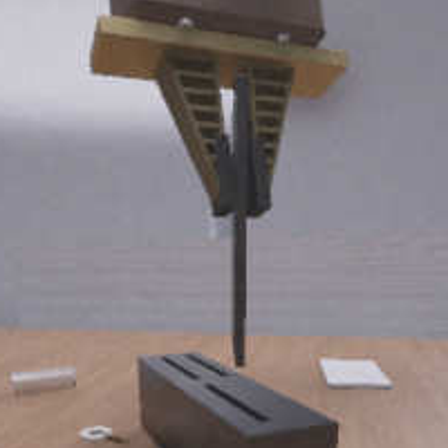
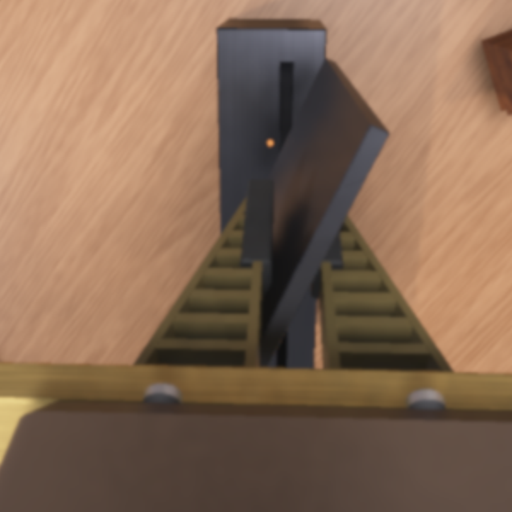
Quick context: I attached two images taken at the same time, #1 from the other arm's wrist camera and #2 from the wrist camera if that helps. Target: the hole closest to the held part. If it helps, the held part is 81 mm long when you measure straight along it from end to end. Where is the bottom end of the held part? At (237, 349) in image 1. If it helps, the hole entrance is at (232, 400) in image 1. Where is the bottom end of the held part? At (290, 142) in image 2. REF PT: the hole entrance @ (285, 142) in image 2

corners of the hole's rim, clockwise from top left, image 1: (202, 385), (210, 384), (271, 420), (260, 422)
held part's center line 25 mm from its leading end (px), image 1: (237, 280)
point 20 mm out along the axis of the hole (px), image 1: (233, 351)
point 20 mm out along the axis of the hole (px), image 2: (285, 161)
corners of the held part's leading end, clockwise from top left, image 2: (325, 57), (335, 61), (259, 220), (249, 216)
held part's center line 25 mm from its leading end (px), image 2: (293, 168)
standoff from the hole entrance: 22.4 mm
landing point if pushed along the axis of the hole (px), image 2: (290, 123)
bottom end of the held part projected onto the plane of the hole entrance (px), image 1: (236, 405)
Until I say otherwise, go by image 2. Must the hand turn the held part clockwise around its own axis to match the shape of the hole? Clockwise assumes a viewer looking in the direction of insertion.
no
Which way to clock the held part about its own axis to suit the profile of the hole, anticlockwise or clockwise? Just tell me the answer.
anticlockwise
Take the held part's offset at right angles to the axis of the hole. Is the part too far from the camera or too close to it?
Too close to the camera, by 7.0 mm.
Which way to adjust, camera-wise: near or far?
Far.
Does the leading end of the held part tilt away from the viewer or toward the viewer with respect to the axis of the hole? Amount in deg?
1 deg away
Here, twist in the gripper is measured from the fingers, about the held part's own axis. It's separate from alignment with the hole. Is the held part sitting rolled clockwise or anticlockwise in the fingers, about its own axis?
clockwise
